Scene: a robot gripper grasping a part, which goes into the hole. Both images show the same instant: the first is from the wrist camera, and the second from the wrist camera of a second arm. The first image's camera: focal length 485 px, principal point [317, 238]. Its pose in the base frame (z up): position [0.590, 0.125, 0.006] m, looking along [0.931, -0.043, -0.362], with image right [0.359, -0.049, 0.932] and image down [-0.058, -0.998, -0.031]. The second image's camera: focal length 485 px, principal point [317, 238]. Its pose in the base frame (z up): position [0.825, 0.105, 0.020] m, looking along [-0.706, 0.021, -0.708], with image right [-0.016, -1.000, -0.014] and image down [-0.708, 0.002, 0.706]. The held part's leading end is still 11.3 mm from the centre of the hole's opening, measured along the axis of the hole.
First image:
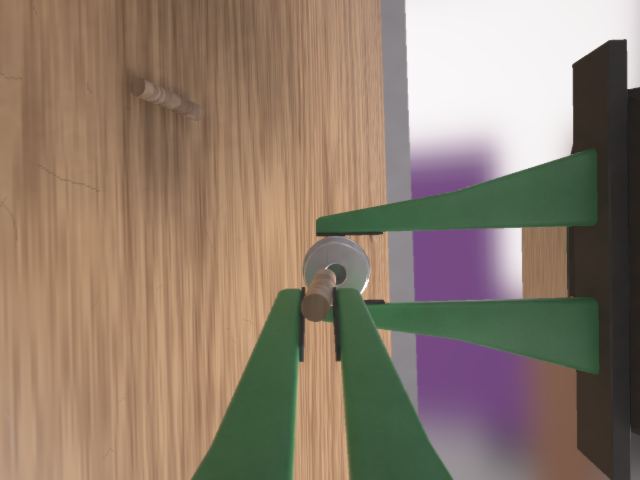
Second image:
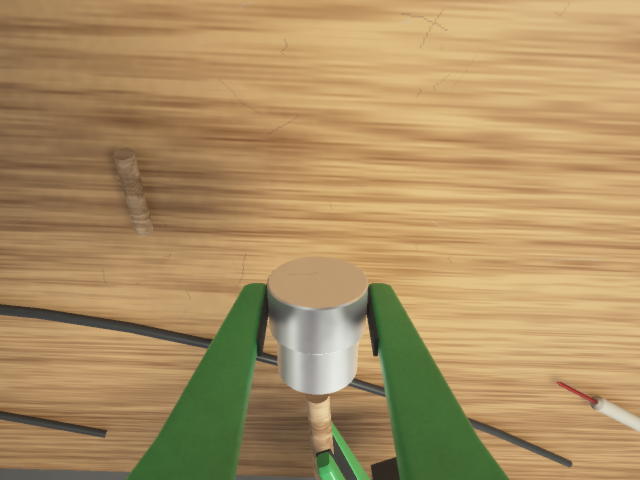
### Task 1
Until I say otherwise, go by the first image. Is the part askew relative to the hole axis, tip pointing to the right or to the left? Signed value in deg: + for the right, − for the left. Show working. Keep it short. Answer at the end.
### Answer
Tip at [325, 279]
30 mm back along its center line: [315, 306]
If it were straight, that would be at [320, 296]
The difference has a component of 5.0 px to the left
At about 4.85 px/mm, that's 5.0 / 4.85 = 1.0 mm
Its back end leans asin(1.0 / 30) = 2° that way, so its tip points to the right
So: 2
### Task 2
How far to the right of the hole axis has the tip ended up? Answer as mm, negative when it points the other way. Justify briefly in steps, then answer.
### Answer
Tip at [325, 279], hole at [335, 274]
Gap along the axis ≈ 11.3 mm
Pushed straight in, it lands at [326, 274]
Its miss has a component of 9.6 px to the left
Scale that way ≈ 3.44 px/mm
Offset = 9.6 / 3.44 = 2.8 mm
So: -2.8
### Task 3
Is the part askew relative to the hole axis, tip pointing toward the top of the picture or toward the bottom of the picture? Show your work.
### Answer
Tip at [325, 279]
30 mm back along its center line: [315, 306]
If it were straight, that would be at [320, 296]
The difference has a component of 10.4 px toward the bottom of the picture
At about 4.83 px/mm, that's 10.4 / 4.83 = 2.2 mm
Its back end leans asin(2.2 / 30) = 4° that way, so its tip points toward the top of the picture
So: up
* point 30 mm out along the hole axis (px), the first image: [334, 288]
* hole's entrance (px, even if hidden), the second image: [317, 366]
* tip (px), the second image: [317, 394]
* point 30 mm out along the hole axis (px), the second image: [317, 455]
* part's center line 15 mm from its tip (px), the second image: [321, 434]
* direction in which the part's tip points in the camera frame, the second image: [-0.07, -0.88, -0.48]
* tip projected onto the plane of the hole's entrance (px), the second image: [317, 359]
